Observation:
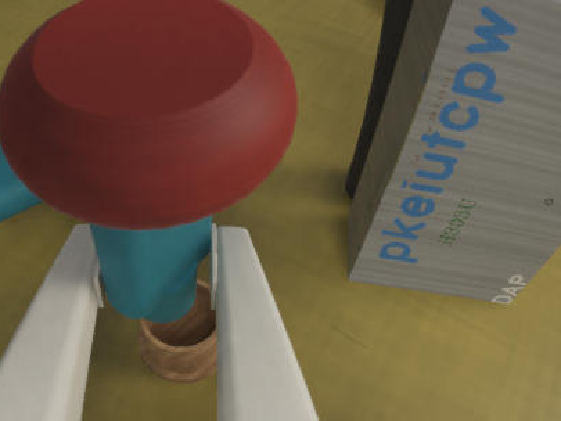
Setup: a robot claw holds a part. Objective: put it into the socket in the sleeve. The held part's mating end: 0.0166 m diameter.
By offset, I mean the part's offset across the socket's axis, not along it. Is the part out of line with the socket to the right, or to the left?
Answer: left

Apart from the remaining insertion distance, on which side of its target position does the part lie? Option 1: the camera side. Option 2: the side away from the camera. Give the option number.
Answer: 2

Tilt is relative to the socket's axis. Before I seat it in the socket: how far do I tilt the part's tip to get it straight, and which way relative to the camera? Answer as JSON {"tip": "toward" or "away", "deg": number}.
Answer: {"tip": "toward", "deg": 5.0}

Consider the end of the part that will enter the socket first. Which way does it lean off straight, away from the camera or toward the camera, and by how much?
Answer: Away from the camera, 5.0°
